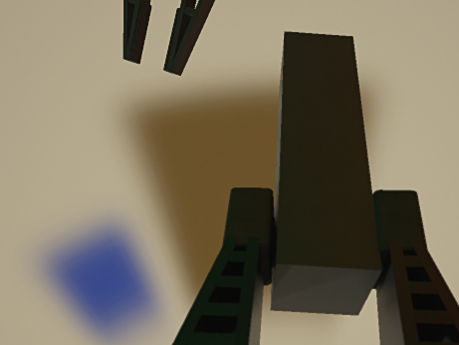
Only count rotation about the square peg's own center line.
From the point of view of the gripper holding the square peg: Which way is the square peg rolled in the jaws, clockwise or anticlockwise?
Clockwise
